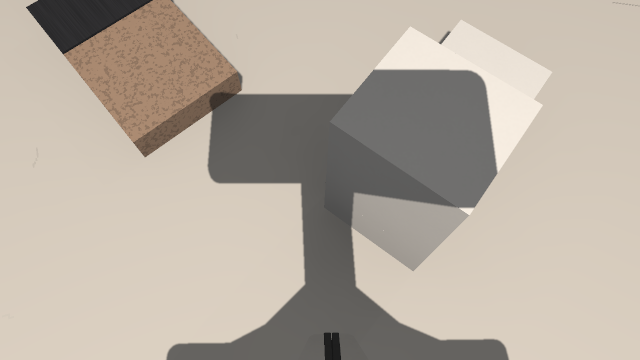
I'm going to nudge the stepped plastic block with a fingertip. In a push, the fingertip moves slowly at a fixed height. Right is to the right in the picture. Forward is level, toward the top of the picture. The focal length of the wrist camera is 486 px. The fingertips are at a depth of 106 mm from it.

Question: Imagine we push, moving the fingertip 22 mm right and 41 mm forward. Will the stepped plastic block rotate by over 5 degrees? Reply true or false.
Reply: false
